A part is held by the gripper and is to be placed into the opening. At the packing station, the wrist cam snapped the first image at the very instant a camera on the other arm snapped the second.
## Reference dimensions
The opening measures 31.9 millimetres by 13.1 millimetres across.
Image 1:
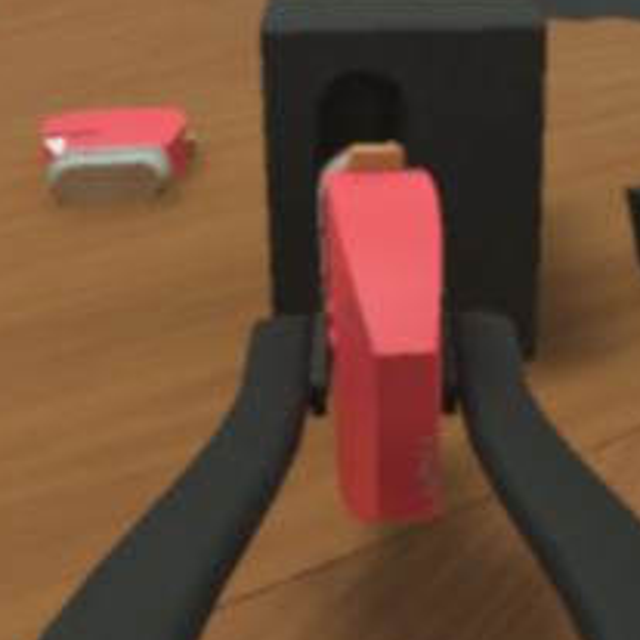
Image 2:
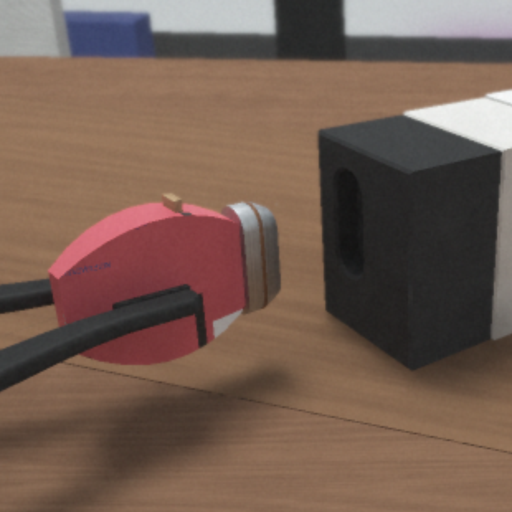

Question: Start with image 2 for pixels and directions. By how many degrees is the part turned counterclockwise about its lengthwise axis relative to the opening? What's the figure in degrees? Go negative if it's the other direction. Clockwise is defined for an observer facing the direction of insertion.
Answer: +0.2

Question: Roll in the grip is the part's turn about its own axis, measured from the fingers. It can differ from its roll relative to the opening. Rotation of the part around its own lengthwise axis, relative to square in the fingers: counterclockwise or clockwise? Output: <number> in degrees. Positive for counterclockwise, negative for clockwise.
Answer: 0.0

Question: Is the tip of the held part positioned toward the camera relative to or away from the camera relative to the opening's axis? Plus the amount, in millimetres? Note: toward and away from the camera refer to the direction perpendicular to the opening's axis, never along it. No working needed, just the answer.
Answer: 2 mm away

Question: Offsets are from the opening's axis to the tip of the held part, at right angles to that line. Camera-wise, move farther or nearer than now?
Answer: Nearer

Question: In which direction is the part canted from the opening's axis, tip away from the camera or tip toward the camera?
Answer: away

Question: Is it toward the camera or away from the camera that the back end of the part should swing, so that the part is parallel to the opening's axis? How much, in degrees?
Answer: 3.6° away

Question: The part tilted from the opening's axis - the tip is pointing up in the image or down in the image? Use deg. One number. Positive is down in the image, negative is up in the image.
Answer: -0.9
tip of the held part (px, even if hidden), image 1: (360, 242)
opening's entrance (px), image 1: (362, 173)
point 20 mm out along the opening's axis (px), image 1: (364, 216)
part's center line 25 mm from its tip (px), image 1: (377, 314)
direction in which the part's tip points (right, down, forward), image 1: [-0.08, -0.31, 0.95]
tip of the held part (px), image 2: (269, 251)
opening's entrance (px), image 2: (348, 225)
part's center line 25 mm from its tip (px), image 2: (183, 276)
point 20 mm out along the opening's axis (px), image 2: (286, 241)
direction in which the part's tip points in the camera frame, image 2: [0.72, -0.28, 0.63]
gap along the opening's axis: 25 mm
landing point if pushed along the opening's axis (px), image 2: (347, 231)
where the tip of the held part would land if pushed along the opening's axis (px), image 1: (358, 185)
